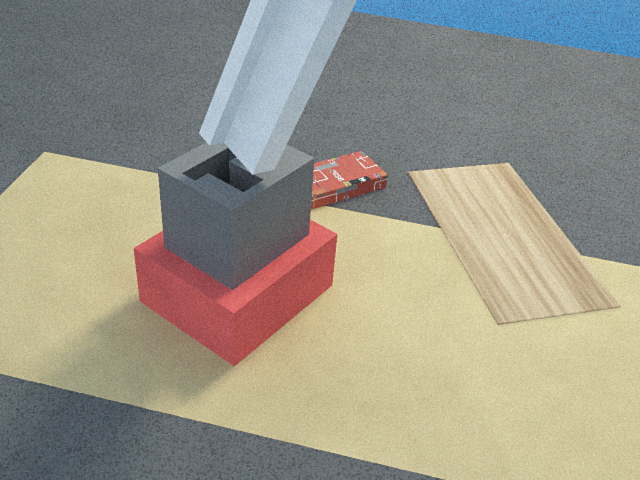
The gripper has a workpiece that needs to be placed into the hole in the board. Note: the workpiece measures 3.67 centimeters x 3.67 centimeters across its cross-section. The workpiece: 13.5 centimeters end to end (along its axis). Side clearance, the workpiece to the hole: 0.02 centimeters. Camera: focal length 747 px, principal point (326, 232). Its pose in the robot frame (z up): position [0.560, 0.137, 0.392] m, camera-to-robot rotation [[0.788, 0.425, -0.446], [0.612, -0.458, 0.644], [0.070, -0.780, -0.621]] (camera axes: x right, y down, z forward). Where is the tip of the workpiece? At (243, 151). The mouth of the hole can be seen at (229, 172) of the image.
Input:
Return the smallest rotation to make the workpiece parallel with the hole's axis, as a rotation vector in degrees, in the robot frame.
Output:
[10, -17, 0]

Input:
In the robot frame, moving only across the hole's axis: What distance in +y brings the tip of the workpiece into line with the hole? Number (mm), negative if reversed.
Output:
-6.3

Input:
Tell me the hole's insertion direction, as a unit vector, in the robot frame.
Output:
[0.00, 0.00, -1.00]

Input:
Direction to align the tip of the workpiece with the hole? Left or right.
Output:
left

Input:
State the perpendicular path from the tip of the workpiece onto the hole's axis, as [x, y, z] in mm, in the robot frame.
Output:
[-4.8, -6.3, 0.0]

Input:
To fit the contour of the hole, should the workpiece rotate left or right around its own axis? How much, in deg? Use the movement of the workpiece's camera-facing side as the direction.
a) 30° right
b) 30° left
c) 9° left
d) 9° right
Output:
d

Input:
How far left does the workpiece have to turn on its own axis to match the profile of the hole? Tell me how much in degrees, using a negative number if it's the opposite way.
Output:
-9

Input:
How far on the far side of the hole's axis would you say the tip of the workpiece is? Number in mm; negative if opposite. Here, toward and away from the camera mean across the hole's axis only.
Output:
1.3

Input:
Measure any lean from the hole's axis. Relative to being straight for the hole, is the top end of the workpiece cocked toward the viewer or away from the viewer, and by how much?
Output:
Toward the viewer, 4°

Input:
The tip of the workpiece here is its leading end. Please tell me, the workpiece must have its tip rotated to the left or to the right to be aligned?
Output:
To the right.

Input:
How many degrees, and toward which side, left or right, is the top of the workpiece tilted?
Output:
19 degrees, right

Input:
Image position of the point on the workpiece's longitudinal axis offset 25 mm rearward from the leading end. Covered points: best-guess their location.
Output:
(258, 116)

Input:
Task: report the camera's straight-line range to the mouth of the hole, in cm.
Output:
42.4 cm

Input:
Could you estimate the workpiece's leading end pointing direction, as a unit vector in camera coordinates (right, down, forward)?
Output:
[-0.40, 0.69, 0.60]

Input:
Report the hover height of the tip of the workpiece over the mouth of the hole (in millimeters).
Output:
13.1

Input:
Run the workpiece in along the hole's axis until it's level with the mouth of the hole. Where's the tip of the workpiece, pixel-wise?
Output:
(243, 171)

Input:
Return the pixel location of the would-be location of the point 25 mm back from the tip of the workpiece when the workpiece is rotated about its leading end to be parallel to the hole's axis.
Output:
(243, 111)

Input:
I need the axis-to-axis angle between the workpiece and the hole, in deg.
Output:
20
